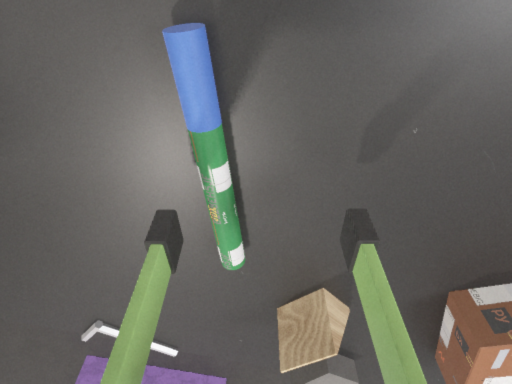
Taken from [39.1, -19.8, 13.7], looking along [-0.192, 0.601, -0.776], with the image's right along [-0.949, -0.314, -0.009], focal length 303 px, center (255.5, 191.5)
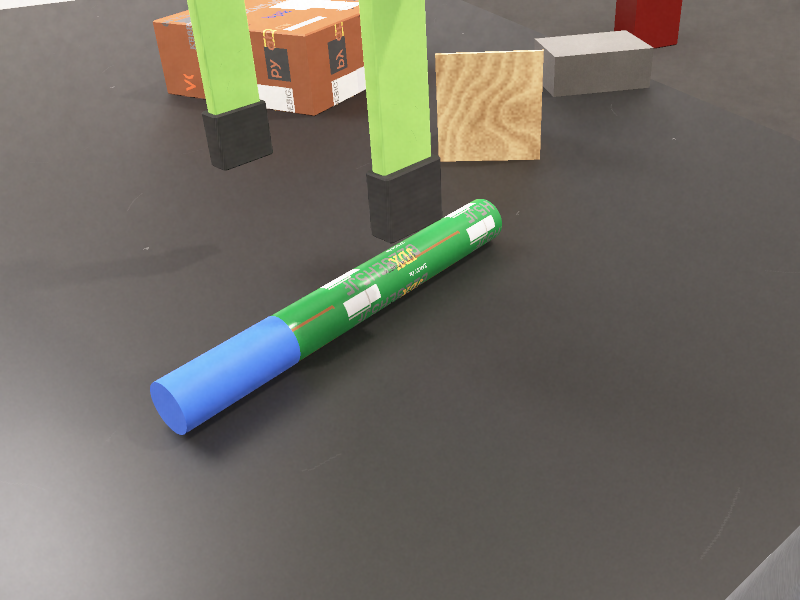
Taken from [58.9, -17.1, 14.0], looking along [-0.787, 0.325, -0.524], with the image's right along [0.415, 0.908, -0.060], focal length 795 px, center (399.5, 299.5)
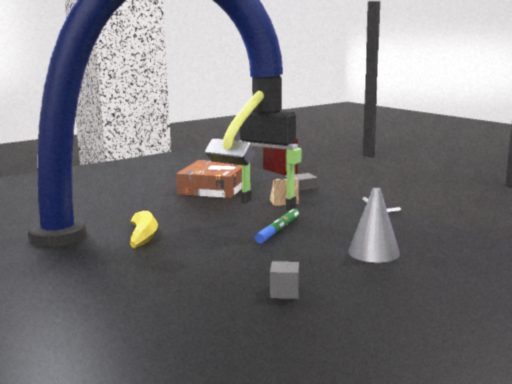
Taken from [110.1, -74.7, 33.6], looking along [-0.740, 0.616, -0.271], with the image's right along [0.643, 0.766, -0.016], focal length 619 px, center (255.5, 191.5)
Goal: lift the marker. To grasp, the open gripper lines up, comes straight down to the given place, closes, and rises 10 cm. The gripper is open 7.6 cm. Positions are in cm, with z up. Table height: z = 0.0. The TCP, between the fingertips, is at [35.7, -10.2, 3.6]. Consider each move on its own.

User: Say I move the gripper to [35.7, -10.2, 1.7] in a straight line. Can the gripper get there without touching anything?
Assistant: Yes.

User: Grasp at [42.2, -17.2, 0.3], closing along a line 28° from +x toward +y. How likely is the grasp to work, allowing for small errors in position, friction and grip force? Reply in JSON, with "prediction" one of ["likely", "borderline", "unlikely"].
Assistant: {"prediction": "borderline"}

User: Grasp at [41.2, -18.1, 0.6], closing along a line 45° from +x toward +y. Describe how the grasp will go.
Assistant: A finger catches its edge, and pushes it aside.

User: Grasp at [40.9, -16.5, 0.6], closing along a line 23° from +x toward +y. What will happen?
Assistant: It's held firmly, and lifts cleanly.

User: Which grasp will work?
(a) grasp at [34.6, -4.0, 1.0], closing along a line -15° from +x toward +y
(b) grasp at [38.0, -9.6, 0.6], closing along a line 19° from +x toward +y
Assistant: (b)

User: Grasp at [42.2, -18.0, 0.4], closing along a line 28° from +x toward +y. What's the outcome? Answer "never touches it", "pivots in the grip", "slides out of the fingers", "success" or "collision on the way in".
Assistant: never touches it

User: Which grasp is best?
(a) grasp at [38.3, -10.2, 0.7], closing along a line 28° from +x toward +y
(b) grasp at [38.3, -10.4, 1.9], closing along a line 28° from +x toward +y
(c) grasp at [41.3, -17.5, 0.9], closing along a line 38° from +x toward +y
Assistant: (a)

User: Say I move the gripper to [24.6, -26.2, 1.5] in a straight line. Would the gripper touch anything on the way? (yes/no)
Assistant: yes

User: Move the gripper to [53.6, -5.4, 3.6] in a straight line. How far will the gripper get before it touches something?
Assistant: About 12.9 cm

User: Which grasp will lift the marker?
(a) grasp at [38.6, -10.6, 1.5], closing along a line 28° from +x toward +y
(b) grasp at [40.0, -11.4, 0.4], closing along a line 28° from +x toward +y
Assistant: (b)
